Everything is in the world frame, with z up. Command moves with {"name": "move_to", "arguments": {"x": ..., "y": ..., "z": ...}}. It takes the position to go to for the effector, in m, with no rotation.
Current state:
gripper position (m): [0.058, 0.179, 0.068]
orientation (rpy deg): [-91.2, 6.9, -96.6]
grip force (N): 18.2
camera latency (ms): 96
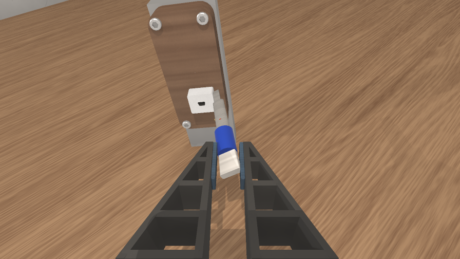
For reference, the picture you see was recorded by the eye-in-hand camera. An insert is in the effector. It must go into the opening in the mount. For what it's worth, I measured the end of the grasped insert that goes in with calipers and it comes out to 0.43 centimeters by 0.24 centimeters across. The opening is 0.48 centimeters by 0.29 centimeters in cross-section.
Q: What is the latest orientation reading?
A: [-91.2, 6.9, -96.6]
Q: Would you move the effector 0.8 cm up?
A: {"name": "move_to", "arguments": {"x": 0.058, "y": 0.179, "z": 0.076}}
